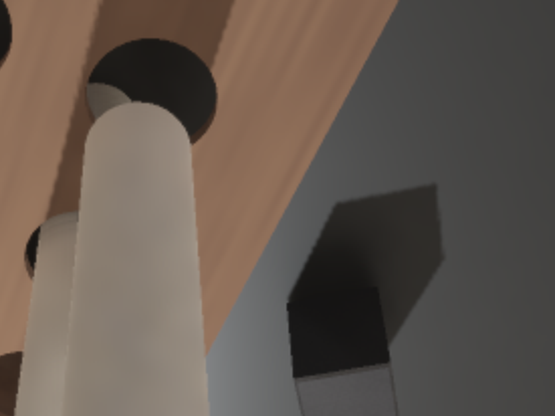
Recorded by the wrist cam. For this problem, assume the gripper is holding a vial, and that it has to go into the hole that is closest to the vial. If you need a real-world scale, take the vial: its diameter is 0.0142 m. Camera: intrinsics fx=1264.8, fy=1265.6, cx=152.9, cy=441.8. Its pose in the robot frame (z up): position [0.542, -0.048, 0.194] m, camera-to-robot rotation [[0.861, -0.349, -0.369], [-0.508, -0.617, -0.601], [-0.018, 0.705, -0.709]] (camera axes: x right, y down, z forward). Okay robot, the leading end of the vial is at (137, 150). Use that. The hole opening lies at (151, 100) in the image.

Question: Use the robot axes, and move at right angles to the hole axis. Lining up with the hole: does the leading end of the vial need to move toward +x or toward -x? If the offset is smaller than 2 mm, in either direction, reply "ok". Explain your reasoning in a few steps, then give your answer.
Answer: Move to the right ≈ 1.5 mm, along [0.84, -0.54, 0.00]
Move away from the viewer ≈ -4.0 mm, along [-0.54, -0.84, 0.00]
x: 1.5 × 0.84 + -4.0 × -0.54 = 3.4 mm
=> +x
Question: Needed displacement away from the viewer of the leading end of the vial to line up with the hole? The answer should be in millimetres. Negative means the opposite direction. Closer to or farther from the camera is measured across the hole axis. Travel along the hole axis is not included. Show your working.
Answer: Leading end at (137, 150), hole at (151, 100)
Gap along the axis ≈ 6.2 mm
Pushed straight in, it lands at (139, 125)
Its miss has a component of 26.0 px away from the viewer
Scale that way ≈ 6.57 px/mm
Offset = 26.0 / 6.57 = 4.0 mm
=> -4.0
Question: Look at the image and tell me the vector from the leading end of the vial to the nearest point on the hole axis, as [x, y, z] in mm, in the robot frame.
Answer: [3.4, 2.5, 0.0]
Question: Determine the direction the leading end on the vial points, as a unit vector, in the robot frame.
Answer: [-0.09, -0.10, -0.99]
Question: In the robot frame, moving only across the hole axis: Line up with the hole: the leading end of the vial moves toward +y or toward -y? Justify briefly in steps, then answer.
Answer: Move to the right ≈ 1.5 mm, along [0.84, -0.54, 0.00]
Move away from the viewer ≈ -4.0 mm, along [-0.54, -0.84, 0.00]
y: 1.5 × -0.54 + -4.0 × -0.84 = 2.6 mm
=> +y
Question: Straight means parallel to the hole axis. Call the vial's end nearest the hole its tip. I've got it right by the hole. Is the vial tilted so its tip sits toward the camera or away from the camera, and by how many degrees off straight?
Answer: Tip away from the camera, 8°
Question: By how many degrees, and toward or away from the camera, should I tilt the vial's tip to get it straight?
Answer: 8 degrees, toward the camera.
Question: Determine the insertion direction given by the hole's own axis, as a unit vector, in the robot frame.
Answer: [0.00, 0.00, -1.00]
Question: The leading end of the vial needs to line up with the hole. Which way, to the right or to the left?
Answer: Right
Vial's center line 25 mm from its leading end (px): (137, 239)
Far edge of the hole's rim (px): (148, 157)
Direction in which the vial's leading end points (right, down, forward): [-0.01, -0.60, 0.80]
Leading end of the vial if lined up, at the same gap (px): (150, 124)
